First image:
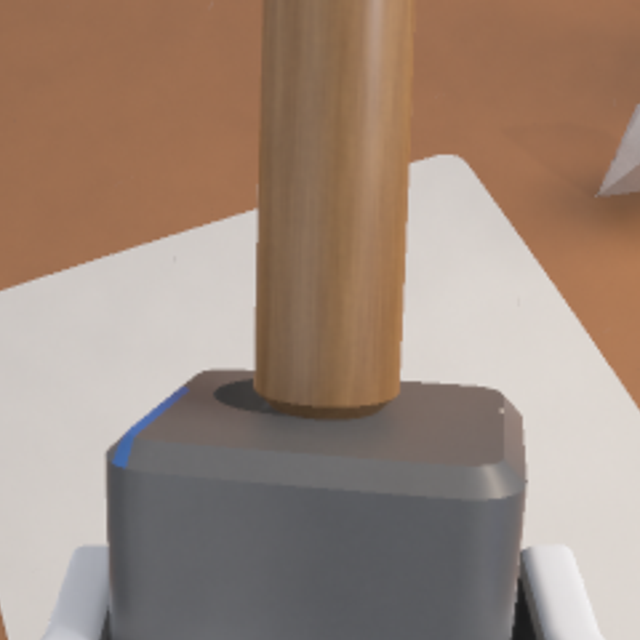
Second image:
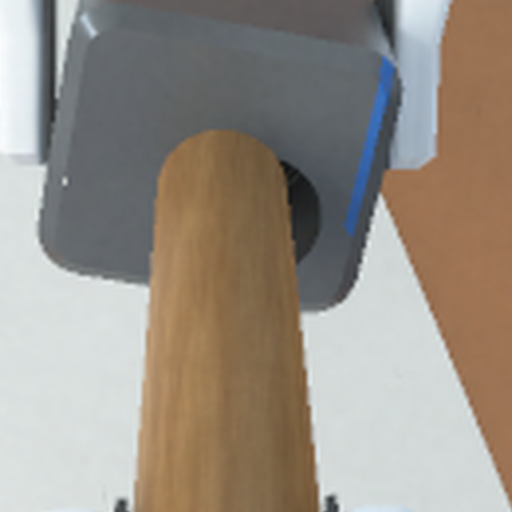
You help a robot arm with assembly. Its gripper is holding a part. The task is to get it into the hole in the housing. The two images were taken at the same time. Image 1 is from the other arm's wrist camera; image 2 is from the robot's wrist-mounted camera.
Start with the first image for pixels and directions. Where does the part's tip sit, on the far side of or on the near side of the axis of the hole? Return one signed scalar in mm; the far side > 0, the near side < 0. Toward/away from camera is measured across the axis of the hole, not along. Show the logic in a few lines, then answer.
The first image: tip at (326, 405), hole at (288, 394)
The second image: tip at (221, 183), hole at (254, 218)
Let g be the gap along the axis, d the offset away from the first image's camera, and s the offset to the right in the first image
s ≈ 4.3 mm
In the first image it looks -1.1 mm out along the axis: 0.97 g + 0.25 d = -1.1
In the second image it looks -4.7 mm out along the axis: 0.41 g + 0.91 d - 0.08 s = -4.7
Solving: g = 0.1 mm, d = -4.8 mm
Answer: -4.8
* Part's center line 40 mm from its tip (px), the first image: (337, 45)
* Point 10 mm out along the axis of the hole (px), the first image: (290, 310)
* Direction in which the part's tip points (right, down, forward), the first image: [-0.03, 0.97, 0.22]
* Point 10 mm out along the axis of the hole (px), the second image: (256, 251)
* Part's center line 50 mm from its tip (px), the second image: (224, 380)
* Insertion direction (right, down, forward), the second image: [0.05, -0.42, 0.91]
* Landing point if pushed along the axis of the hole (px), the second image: (221, 183)
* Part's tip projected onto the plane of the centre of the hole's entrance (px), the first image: (326, 406)
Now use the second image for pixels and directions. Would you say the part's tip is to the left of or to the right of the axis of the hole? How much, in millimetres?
Left, 4.0 mm
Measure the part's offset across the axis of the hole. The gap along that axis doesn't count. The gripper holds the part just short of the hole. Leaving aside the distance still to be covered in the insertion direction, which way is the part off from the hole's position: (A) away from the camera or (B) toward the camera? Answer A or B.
B
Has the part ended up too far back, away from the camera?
No
